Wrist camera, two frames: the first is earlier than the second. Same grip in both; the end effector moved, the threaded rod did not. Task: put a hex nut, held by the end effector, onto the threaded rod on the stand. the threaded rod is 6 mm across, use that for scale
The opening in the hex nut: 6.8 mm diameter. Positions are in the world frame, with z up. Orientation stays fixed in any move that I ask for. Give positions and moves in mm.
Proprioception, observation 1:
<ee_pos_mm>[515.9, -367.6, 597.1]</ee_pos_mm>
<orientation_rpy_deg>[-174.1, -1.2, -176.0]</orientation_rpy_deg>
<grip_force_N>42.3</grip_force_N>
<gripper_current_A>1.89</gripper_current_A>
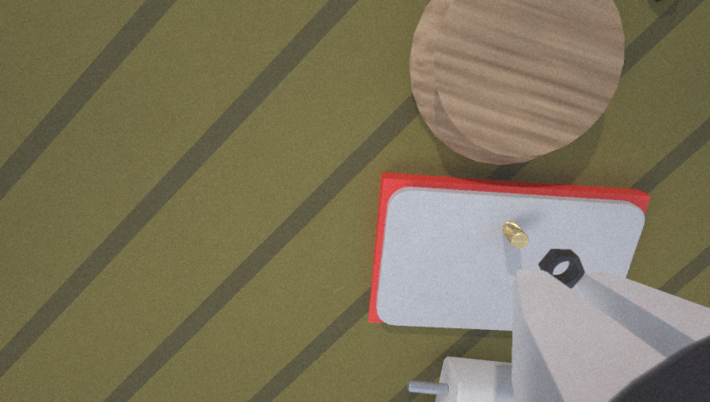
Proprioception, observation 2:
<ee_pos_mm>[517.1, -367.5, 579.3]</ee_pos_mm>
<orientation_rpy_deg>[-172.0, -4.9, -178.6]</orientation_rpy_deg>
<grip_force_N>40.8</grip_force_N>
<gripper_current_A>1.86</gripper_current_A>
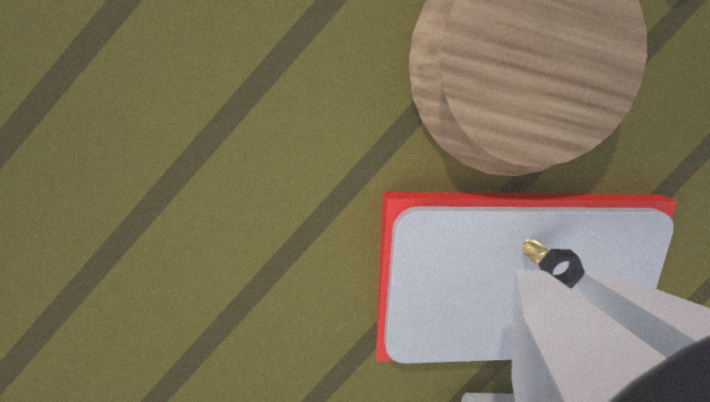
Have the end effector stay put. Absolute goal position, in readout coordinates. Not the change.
[517.1, -367.5, 579.3]
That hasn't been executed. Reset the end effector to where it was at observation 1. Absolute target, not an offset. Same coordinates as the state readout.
[515.9, -367.6, 597.1]
